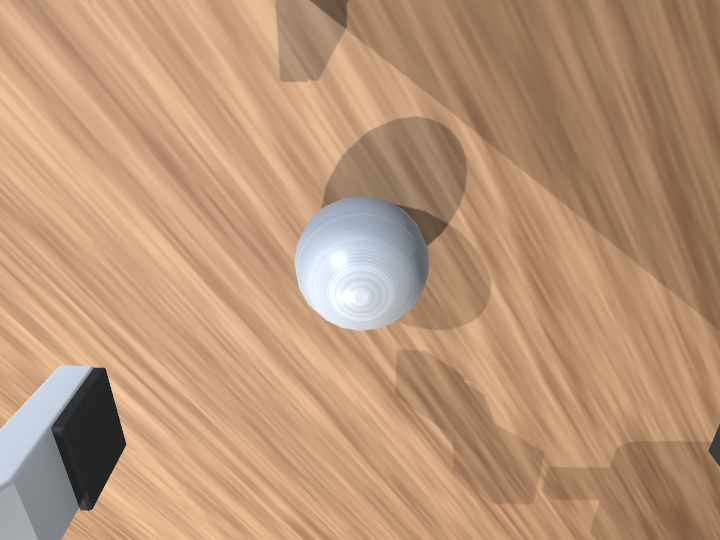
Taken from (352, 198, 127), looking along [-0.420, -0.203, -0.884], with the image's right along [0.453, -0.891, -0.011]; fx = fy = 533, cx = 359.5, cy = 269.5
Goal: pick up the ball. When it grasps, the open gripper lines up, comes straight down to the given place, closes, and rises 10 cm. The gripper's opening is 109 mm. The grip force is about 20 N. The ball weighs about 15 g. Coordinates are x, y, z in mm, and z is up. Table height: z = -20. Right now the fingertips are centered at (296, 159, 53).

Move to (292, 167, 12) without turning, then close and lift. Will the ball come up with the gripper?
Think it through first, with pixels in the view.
Open fingertips: (147, 290) and (584, 294)
Their height above the table: 32 mm
Way in: clear.
The fingers overlap it by 4 mm from their tips.
They meet a corner or a slope.
That's too steep for friction to hold.
Answer: No

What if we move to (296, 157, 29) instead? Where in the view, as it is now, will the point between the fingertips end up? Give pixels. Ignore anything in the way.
(414, 334)

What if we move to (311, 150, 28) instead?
(478, 293)
